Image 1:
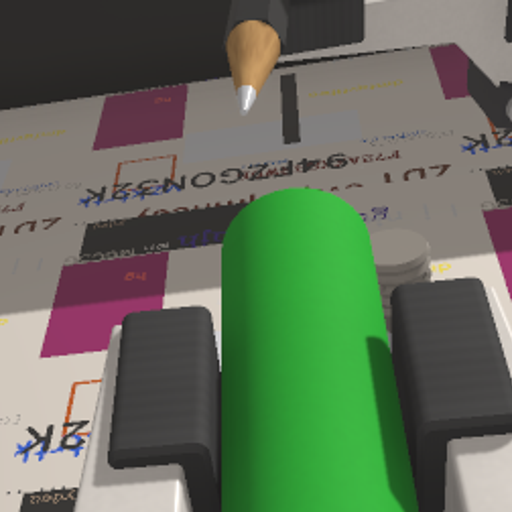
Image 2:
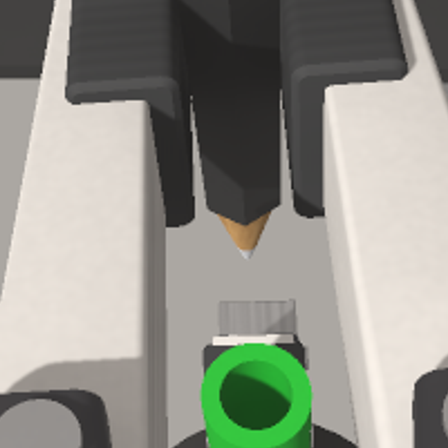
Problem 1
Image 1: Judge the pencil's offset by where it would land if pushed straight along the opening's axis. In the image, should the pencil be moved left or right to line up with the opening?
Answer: Right
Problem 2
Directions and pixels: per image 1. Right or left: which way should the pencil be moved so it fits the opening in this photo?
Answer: right
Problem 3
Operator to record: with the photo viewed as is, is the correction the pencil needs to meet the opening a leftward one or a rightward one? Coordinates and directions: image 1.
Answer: Rightward
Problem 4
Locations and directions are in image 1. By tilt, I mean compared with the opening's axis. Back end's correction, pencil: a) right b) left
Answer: b
